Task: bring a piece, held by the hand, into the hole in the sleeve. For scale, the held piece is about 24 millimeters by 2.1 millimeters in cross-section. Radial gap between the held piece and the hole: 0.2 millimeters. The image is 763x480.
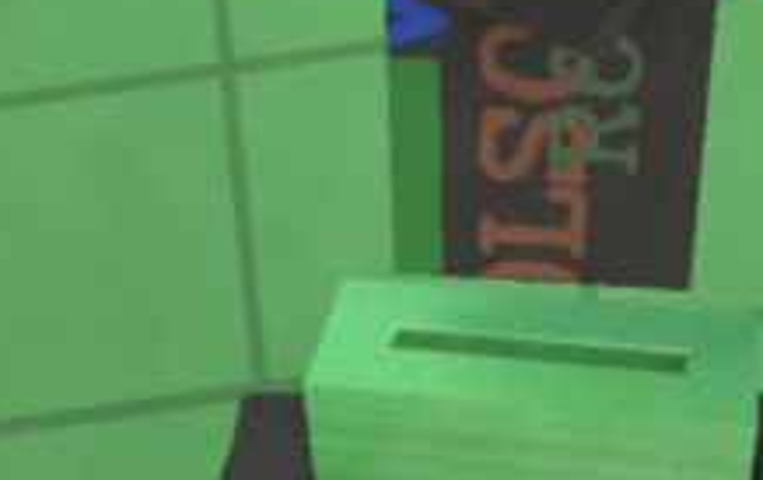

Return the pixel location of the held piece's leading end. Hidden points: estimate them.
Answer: x=542, y=277

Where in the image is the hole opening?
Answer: x=538, y=347

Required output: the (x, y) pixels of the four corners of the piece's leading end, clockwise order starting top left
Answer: x=398, y=261, x=689, y=278, x=690, y=292, x=394, y=275

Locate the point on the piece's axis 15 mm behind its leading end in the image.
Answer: x=547, y=108

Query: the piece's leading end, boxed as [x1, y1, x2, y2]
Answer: [394, 261, 690, 292]

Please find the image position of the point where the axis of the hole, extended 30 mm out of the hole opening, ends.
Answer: x=543, y=18

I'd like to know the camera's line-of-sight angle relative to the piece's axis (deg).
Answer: 58°

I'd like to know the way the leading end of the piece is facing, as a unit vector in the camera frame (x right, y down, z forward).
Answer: [-0.03, 0.85, 0.52]

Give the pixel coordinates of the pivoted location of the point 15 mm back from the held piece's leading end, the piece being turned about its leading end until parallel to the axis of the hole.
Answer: x=545, y=118

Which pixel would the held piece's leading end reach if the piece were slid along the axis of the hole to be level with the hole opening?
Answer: x=541, y=328

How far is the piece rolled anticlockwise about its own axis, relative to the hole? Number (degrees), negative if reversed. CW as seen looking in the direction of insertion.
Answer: 3

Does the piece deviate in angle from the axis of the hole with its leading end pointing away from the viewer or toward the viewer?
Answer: Toward

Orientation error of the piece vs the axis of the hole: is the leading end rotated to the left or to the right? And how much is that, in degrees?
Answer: Left, 1°

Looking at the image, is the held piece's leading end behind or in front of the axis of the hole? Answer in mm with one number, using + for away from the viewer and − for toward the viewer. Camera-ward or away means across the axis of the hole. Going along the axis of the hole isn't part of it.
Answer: 2.6

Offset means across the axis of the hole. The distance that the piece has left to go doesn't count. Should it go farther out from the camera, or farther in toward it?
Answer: Farther in toward the camera, 2.6 mm.

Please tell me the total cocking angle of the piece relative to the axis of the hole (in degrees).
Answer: 6°
